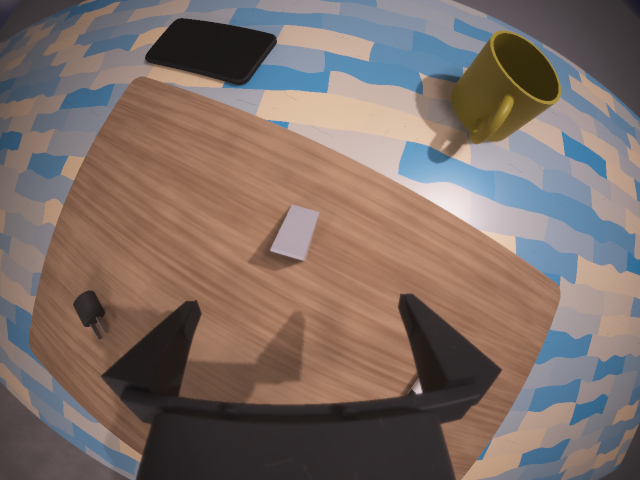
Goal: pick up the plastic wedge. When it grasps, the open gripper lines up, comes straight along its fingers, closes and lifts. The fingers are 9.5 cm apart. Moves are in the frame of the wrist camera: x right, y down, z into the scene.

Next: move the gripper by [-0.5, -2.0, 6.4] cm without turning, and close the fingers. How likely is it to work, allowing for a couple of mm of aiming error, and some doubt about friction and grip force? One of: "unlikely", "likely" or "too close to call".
too close to call

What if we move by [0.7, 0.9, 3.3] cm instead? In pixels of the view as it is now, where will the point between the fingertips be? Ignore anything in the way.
[314, 307]

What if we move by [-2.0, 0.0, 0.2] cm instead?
[255, 304]
